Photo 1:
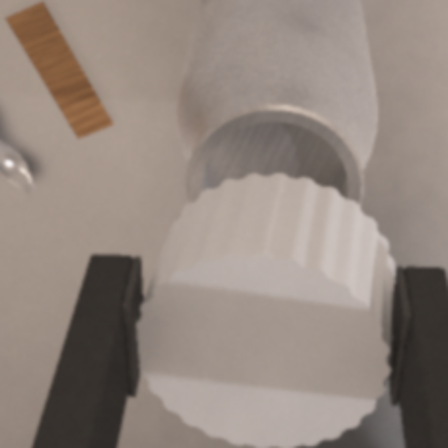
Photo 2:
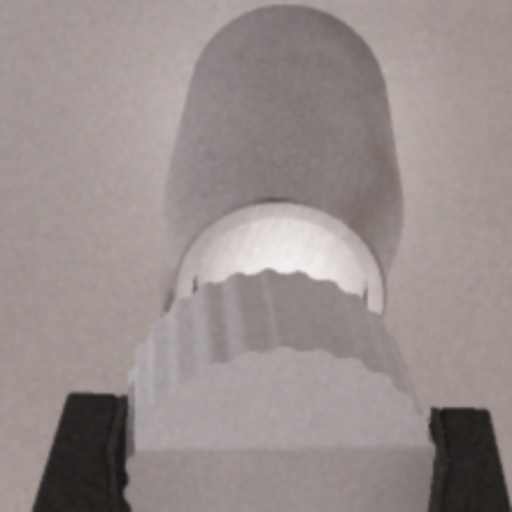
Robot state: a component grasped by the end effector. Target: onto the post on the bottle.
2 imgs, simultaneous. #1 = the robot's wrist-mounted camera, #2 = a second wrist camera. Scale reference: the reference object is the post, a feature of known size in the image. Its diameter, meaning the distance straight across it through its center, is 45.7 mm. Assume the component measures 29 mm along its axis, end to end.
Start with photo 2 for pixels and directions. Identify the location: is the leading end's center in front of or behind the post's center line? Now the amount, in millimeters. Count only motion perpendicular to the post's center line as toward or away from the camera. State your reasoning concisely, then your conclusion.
Photo 2: leading end at (268, 397), post at (280, 300)
Photo 1: leading end at (278, 274), post at (275, 189)
Let g be the gap along the axis, d the offset away from photo 2's camera, and s the offset to the right in photo 2
s ≈ -1.4 mm
In photo 2 it looks 18.1 mm out along the axis: 0.47 g + 0.88 d + 0.01 s = 18.1
In photo 1 it looks 18.8 mm out along the axis: 0.48 g - 0.88 d - 0.02 s = 18.8
Solving: g = 38.8 mm, d = -0.2 mm
=> In front, 0.2 mm

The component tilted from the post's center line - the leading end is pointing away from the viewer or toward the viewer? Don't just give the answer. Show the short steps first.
Leading end at (268, 397)
20 mm back along its center line: (278, 456)
If it were straight, that would be at (265, 461)
The difference has a component of 4.9 px toward the viewer
At about 4.69 px/mm, that's 4.9 / 4.69 = 1.0 mm
Its back end leans asin(1.0 / 20) = 3° that way, so its leading end points away from the viewer
=> Away

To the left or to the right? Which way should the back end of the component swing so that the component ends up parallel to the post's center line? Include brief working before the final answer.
Leading end at (268, 397)
20 mm back along its center line: (278, 456)
If it were straight, that would be at (265, 461)
The difference has a component of 12.7 px to the right
At about 5.81 px/mm, that's 12.7 / 5.81 = 2.2 mm
Its back end leans asin(2.2 / 20) = 6° that way, so its leading end points to the left
=> Left

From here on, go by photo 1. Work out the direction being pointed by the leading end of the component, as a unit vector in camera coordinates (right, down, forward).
[0.10, -0.63, 0.77]

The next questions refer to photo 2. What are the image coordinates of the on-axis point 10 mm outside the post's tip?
(279, 323)

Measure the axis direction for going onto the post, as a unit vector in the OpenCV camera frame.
[-0.01, -0.61, 0.79]

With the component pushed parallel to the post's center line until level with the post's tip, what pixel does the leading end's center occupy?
(273, 298)

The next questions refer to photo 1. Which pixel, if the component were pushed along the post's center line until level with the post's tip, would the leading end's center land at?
(280, 190)
